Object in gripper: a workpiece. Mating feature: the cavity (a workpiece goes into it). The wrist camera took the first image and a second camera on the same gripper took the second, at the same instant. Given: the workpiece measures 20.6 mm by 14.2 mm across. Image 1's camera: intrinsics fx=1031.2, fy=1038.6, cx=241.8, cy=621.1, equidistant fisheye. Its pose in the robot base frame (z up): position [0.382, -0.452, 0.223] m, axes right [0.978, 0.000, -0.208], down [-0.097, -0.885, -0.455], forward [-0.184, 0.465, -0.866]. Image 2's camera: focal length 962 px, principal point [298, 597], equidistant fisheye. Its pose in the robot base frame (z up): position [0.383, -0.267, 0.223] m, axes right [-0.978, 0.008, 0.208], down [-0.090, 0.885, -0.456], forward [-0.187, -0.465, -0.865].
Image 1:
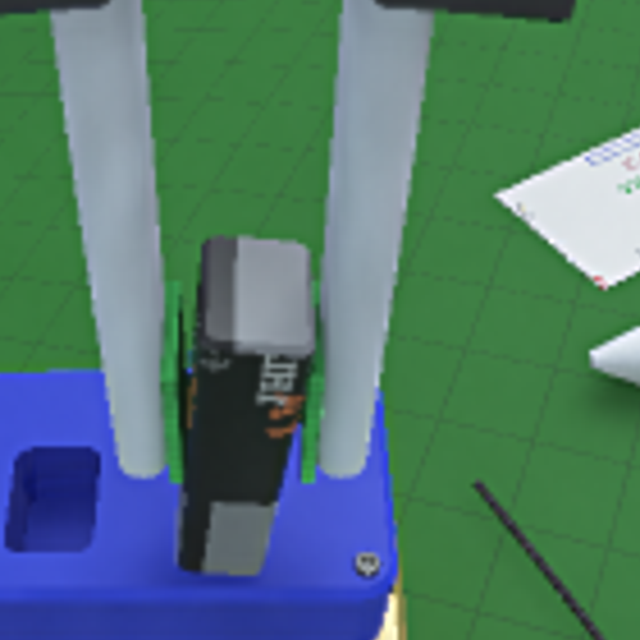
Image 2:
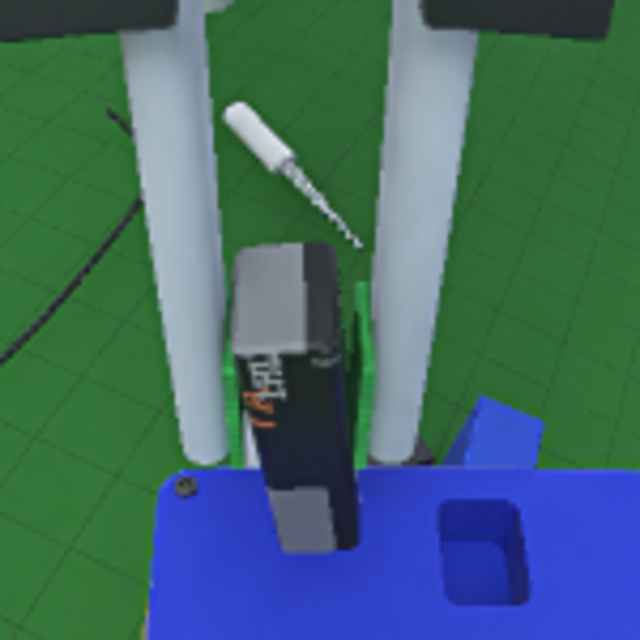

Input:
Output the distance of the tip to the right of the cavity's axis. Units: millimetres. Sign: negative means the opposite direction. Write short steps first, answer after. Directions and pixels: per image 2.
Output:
Tip at [319, 503], cavity at [483, 551]
Gap along the axis ≈ 3.7 mm
Pushed straight in, it lands at [319, 515]
Its miss has a component of 168.3 px to the left
Scale that way ≈ 5.63 px/mm
Offset = 168.3 / 5.63 = 29.9 mm
Answer: -29.9
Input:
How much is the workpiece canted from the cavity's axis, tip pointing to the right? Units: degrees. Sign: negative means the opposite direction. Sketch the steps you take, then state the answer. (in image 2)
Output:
Tip at [319, 503]
50 mm back along its center line: [286, 303]
If it were straight, that would be at [326, 299]
The difference has a component of 38.5 px to the left
At about 7.44 px/mm, that's 38.5 / 7.44 = 5.2 mm
Its rear end leans asin(5.2 / 50) = 6° that way, so its tip points to the right
Answer: +6
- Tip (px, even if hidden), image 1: [219, 522]
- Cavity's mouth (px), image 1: [52, 498]
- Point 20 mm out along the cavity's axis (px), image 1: [33, 425]
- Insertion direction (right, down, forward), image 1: [0.00, 0.46, 0.89]
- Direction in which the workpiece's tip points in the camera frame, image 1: [-0.11, 0.47, 0.88]
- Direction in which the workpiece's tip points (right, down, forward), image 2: [0.11, 0.45, 0.88]
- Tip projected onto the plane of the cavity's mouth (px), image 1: [220, 534]
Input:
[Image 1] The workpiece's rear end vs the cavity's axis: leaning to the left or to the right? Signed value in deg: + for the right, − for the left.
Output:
+6
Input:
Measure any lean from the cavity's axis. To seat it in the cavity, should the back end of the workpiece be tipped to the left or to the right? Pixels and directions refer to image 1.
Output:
left
